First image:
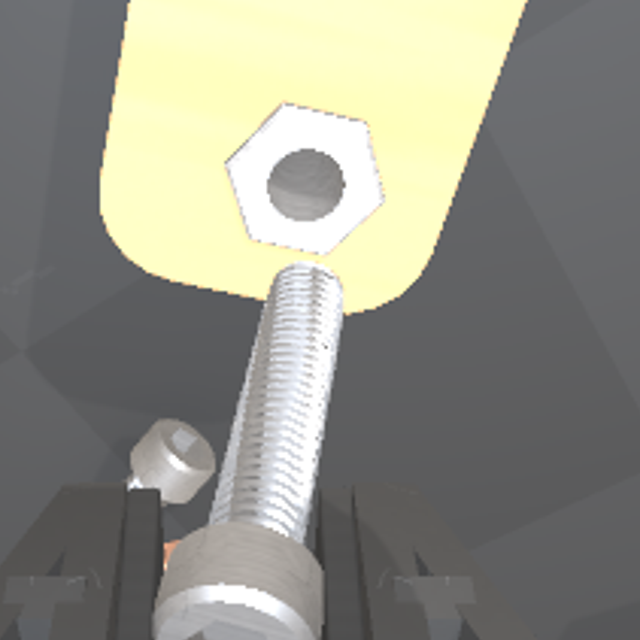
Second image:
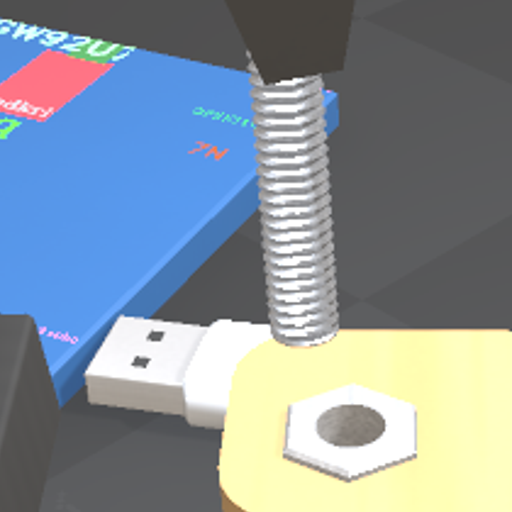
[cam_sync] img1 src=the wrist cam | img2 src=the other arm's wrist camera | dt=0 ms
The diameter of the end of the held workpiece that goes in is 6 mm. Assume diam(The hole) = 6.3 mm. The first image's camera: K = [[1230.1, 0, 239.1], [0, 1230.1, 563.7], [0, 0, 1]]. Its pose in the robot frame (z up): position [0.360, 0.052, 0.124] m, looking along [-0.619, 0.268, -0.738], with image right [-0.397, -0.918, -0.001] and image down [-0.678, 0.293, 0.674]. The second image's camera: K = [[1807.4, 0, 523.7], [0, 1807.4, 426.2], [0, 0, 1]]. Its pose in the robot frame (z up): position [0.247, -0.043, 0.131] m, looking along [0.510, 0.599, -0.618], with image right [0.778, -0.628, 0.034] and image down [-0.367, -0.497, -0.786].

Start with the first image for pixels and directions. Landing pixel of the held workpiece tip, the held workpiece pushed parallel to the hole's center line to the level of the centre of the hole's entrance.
(302, 228)
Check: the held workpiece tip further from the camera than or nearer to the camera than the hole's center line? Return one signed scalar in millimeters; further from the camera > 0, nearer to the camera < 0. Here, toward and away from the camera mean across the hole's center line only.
4
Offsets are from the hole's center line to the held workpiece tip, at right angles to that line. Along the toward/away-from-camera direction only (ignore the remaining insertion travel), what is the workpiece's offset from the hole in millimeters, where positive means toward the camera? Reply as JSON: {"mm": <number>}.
{"mm": -4}
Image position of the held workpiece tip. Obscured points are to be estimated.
(307, 293)
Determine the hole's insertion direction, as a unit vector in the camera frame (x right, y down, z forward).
[0.00, -0.67, 0.74]
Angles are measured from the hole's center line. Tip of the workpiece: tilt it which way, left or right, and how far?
8.4° to the left
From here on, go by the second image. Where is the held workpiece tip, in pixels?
(304, 333)
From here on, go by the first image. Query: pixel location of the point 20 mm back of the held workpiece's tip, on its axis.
(274, 450)
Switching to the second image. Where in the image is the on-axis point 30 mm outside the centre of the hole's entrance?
(341, 129)
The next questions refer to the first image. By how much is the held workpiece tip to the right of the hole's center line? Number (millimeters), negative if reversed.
-1
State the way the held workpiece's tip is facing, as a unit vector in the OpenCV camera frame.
[0.15, -0.67, 0.73]
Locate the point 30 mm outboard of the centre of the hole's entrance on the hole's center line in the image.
(324, 399)
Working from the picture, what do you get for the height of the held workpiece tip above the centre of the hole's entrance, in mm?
11
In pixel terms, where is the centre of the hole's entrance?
(306, 186)
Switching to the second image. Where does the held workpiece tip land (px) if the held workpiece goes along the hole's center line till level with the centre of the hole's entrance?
(309, 430)
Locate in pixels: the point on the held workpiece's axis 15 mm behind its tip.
(292, 169)
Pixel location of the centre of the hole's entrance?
(350, 425)
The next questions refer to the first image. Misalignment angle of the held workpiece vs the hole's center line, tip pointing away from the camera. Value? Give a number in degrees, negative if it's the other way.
1.0
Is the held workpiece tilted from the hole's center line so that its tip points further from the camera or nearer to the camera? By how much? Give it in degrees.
1.0° further
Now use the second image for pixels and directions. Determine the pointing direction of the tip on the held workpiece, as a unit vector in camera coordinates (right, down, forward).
[0.01, 0.87, 0.50]
